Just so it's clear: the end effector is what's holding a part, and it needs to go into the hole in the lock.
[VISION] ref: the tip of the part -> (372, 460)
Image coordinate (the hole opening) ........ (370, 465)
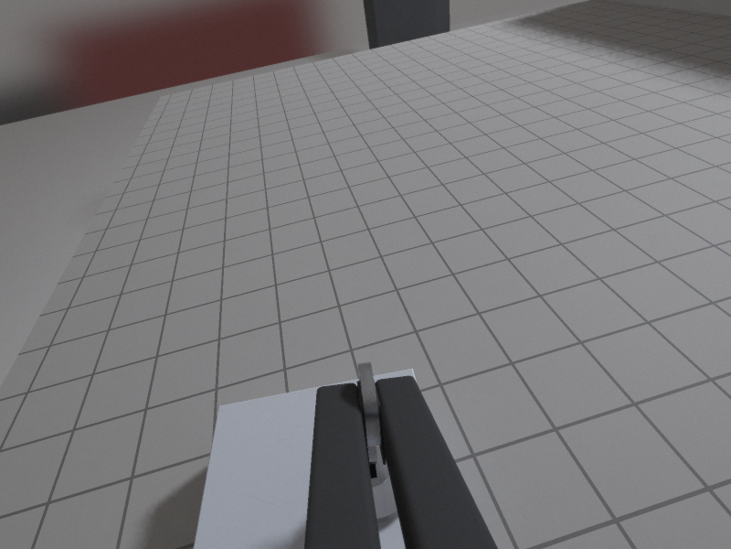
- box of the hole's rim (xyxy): [364, 452, 377, 479]
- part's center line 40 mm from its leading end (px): (367, 381)
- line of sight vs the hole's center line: 27.2°
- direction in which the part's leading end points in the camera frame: [0.04, 0.78, 0.62]
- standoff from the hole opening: 1.4 mm
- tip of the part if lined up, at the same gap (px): (370, 463)
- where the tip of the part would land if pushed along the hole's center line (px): (373, 462)

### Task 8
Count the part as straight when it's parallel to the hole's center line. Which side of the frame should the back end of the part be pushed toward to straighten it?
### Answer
Left

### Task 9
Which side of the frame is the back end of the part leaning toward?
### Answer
Right

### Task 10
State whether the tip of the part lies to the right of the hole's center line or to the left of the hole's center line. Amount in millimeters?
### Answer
right, 1.0 mm

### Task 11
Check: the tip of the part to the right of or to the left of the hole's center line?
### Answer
right

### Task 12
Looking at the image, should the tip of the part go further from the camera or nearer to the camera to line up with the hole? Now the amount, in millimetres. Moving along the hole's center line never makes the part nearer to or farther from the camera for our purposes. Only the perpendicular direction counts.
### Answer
nearer, 0.7 mm
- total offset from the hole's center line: 1.2 mm
